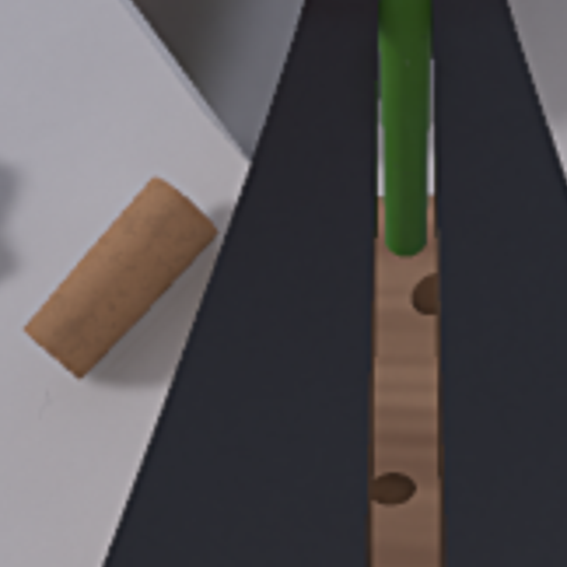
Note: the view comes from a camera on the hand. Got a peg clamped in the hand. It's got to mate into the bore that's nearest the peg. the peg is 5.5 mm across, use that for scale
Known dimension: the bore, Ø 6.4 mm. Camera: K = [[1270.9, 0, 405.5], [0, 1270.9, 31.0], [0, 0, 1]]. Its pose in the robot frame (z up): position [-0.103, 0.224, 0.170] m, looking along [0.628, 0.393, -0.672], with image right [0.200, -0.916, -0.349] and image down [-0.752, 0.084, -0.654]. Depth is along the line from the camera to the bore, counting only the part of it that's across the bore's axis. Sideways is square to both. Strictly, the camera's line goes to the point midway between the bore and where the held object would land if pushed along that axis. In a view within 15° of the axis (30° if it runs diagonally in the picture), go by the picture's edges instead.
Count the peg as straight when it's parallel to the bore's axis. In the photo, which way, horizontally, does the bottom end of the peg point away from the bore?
Left

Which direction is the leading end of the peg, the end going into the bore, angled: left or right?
left

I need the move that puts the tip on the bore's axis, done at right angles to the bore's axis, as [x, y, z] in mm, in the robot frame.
[-1.2, 0.2, 0.0]

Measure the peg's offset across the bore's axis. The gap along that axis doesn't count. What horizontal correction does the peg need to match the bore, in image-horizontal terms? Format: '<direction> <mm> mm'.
left 1 mm

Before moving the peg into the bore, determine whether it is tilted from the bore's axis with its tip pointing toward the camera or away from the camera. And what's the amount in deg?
Away, 11.6 deg

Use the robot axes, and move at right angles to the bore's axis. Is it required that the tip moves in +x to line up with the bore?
No

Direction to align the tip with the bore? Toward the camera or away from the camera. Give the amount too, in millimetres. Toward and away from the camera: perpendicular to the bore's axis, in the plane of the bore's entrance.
Toward, 1 mm

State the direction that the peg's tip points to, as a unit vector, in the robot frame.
[-0.04, 0.35, -0.94]

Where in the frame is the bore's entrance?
x=433, y=293

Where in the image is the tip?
x=406, y=239

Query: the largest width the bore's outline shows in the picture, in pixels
48 px

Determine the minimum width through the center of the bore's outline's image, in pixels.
38 px

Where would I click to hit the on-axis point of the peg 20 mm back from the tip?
x=406, y=145

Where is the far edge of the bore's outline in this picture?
x=423, y=278

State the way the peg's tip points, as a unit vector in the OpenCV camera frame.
[0.00, 0.67, 0.74]

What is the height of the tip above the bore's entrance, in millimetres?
12 mm

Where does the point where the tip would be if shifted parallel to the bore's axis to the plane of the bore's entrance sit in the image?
x=436, y=286

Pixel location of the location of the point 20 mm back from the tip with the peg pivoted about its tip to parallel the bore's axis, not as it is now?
x=347, y=147
